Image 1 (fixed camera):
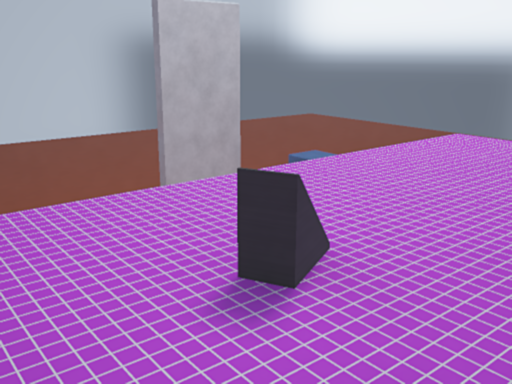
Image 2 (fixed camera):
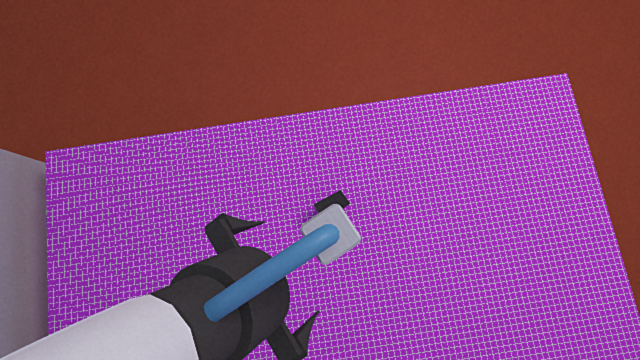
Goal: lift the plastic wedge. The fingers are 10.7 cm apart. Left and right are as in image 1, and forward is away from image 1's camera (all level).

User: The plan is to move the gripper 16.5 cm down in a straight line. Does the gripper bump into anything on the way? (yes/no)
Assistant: no
